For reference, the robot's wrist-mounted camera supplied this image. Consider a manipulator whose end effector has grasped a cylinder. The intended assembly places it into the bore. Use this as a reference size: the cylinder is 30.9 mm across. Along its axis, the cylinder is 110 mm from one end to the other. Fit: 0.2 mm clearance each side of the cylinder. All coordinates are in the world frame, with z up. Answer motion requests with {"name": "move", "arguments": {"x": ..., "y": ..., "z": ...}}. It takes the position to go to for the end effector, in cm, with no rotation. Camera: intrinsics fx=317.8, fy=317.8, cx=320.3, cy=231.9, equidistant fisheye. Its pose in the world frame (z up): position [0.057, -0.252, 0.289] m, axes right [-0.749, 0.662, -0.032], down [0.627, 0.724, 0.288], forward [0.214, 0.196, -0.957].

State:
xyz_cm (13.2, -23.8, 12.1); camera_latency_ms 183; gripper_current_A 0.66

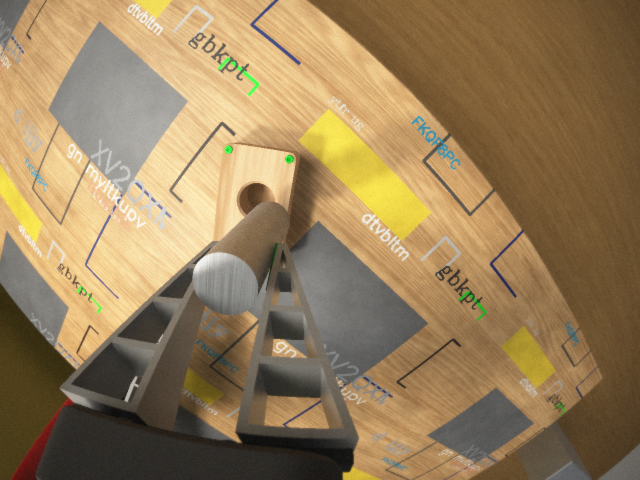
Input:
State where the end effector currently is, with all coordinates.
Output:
(13.2, -23.8, 12.1)
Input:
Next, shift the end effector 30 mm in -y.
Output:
{"name": "move", "arguments": {"x": 13.2, "y": -26.8, "z": 12.1}}
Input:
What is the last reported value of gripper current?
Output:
0.66 A
